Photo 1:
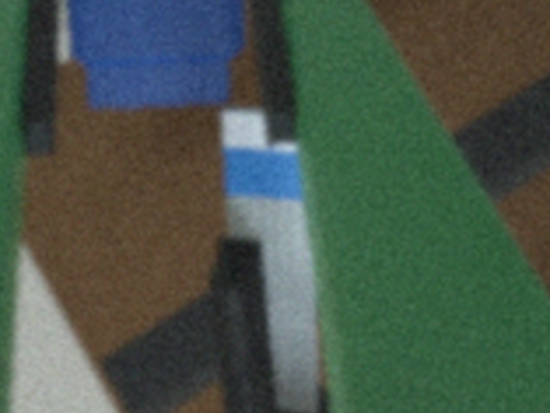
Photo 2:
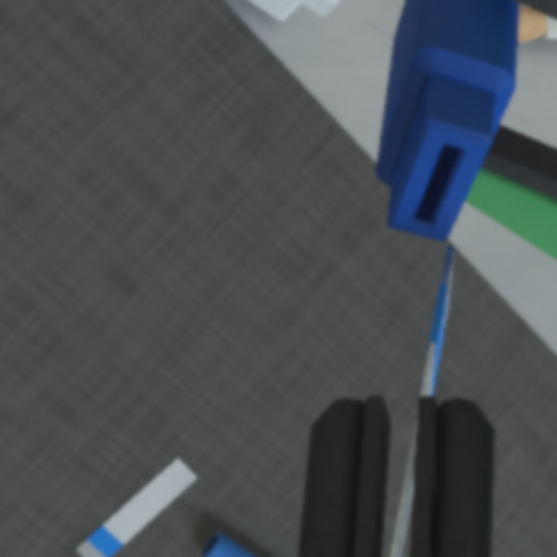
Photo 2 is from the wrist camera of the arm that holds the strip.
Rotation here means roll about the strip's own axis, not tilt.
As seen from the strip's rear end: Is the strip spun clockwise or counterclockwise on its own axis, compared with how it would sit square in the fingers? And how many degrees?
Clockwise, 8.3°
